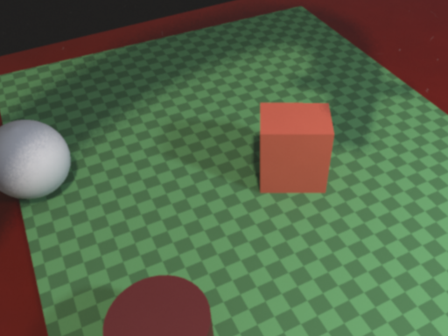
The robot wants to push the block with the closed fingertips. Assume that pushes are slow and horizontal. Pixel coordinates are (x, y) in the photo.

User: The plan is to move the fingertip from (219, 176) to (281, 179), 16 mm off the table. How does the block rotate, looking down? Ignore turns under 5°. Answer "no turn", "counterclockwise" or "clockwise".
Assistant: counterclockwise
